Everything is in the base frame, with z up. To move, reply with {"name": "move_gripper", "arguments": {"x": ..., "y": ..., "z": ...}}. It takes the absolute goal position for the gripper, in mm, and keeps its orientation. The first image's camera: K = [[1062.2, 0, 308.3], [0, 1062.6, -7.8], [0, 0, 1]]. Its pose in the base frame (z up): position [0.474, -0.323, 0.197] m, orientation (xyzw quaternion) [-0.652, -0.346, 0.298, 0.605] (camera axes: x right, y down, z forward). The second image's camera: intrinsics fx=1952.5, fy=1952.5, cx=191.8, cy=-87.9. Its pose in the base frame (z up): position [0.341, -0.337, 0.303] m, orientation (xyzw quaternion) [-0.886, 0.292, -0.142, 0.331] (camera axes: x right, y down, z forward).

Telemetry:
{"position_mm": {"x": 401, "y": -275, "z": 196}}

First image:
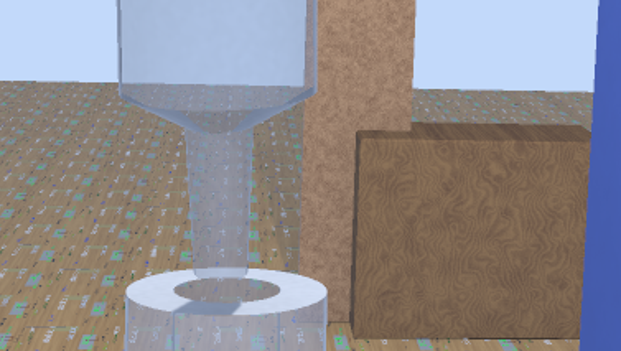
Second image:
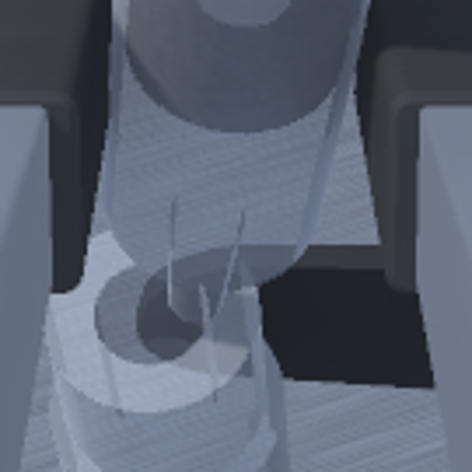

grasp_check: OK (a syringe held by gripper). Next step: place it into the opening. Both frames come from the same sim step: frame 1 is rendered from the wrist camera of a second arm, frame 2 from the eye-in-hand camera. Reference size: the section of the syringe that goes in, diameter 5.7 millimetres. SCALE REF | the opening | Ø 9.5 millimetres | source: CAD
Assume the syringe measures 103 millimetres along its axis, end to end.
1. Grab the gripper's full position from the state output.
{"x": 401, "y": -275, "z": 196}
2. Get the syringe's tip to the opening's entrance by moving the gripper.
{"name": "move_gripper", "arguments": {"x": 398, "y": -273, "z": 193}}
